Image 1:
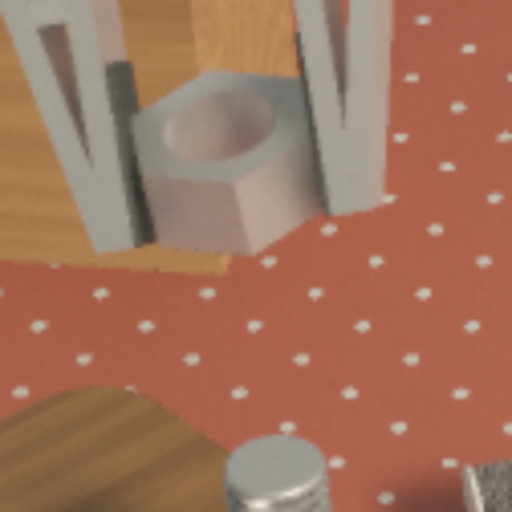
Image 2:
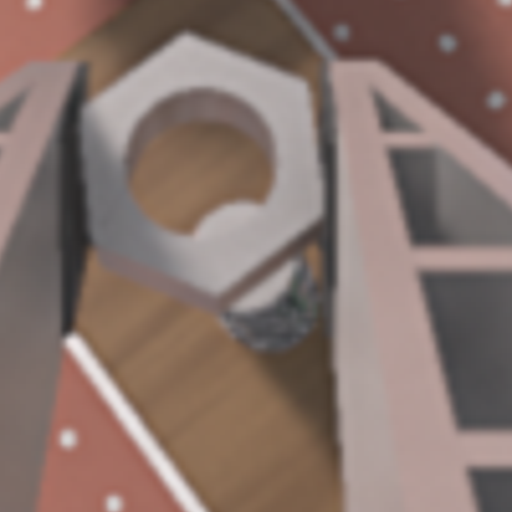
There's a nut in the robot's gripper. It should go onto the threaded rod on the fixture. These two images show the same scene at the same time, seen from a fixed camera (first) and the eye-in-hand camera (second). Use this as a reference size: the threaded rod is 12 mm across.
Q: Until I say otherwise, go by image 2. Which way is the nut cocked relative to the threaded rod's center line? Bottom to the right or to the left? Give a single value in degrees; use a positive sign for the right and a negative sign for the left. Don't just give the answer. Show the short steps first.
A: Bottom at (204, 190)
10 mm back along its center line: (201, 161)
If it were straight, that would be at (189, 165)
The difference has a component of 11.9 px to the right
At about 12.01 px/mm, that's 11.9 / 12.01 = 1.0 mm
Its tail end leans asin(1.0 / 10) = 6° that way, so its bottom points to the left
=> -6
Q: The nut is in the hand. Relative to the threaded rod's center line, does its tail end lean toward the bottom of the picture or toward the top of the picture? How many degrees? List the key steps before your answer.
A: Bottom at (204, 190)
10 mm back along its center line: (201, 161)
If it were straight, that would be at (189, 165)
The difference has a component of 3.0 px toward the top of the picture
At about 11.91 px/mm, that's 3.0 / 11.91 = 0.3 mm
Its tail end leans asin(0.3 / 10) = 2° that way, so its bottom points toward the bottom of the picture
=> 2° up
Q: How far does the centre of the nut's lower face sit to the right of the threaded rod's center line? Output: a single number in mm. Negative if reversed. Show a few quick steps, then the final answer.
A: Bottom at (204, 190), threaded rod at (243, 256)
Gap along the axis ≈ 36.2 mm
Pushed straight on, it lands at (247, 262)
Its miss has a component of 4.0 px to the right
Scale that way ≈ 9.55 px/mm
Offset = 4.0 / 9.55 = 0.4 mm
=> 0.4
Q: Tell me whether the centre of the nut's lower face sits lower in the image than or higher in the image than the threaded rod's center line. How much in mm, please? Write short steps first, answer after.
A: Bottom at (204, 190), threaded rod at (243, 256)
Gap along the axis ≈ 36.2 mm
Pushed straight on, it lands at (247, 262)
Its miss has a component of 6.0 px toward the bottom of the picture
Scale that way ≈ 9.61 px/mm
Offset = 6.0 / 9.61 = 0.6 mm
=> 0.6 mm lower
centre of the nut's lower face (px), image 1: (239, 199)
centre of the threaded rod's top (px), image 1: (274, 464)
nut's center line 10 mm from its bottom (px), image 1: (221, 127)
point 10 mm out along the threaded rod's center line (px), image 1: (265, 393)
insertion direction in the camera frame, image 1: [0.09, 0.86, 0.50]
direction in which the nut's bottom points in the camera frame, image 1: [0.19, 0.84, 0.51]
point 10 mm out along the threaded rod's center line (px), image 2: (232, 239)
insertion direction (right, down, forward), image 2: [0.10, 0.34, 0.93]
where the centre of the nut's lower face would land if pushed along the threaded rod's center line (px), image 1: (270, 461)
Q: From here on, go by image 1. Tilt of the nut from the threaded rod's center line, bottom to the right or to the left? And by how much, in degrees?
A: 6° right
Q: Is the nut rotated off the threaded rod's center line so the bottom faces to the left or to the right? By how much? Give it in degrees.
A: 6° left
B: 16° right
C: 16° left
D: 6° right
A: D
